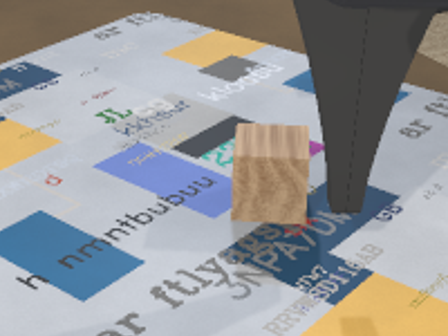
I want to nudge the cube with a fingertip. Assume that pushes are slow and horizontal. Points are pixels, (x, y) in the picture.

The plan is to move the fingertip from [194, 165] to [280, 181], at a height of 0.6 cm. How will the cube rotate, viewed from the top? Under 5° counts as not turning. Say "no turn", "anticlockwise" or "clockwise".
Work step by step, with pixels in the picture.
In the picture, it goes mostly right.
The center of mass is at [270, 172]. Projected to the push's height, it's at [269, 190].
The push's line passes above the center of mass.
Pushing right, above the center of mass, turns it clockwise.
Answer: clockwise
